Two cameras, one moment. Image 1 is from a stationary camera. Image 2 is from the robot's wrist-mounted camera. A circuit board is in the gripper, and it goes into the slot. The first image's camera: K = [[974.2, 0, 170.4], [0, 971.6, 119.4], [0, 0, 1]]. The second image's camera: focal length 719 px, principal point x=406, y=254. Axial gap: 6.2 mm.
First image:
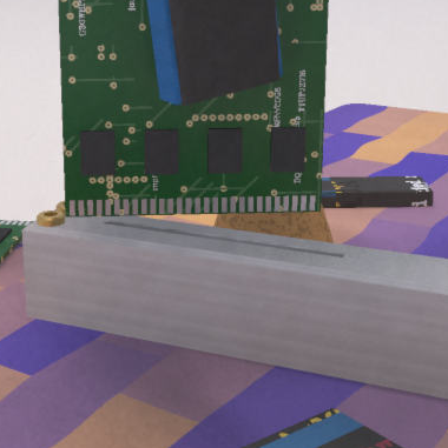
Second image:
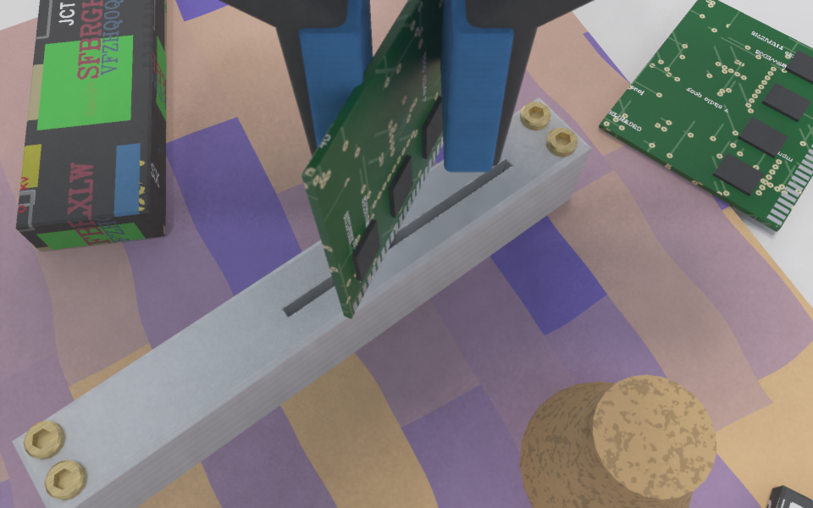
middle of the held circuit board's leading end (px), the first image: x=193, y=213
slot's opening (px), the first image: x=218, y=237
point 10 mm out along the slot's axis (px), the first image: x=217, y=195
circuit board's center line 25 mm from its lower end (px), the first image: x=193, y=106
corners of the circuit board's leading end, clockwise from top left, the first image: x=69, y=214, x=315, y=209, x=317, y=212, x=69, y=217
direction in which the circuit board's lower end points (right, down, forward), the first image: [0.00, 0.97, 0.25]
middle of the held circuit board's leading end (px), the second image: x=411, y=196
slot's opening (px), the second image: x=402, y=233
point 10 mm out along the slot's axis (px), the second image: x=402, y=210
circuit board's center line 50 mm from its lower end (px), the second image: x=404, y=18
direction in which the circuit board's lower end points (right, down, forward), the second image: [0.03, 0.43, 0.90]
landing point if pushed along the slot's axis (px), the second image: x=411, y=211
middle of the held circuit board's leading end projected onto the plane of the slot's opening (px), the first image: x=193, y=239
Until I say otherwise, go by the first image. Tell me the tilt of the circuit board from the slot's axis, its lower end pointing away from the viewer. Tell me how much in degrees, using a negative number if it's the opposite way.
1.5
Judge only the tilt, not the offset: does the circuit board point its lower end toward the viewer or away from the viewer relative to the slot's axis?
away
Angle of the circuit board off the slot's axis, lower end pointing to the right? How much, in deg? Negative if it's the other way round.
-0.8
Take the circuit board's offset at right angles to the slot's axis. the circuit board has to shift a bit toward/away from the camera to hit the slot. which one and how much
away, 1.0 mm
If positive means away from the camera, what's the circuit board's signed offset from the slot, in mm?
-1.0 mm
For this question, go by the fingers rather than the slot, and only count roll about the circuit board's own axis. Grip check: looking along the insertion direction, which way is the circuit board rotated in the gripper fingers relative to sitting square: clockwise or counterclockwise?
Clockwise
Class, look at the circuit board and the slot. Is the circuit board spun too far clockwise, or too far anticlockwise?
anticlockwise
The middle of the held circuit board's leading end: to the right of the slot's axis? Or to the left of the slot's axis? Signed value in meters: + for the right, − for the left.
-0.0055
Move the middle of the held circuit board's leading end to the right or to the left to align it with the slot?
right
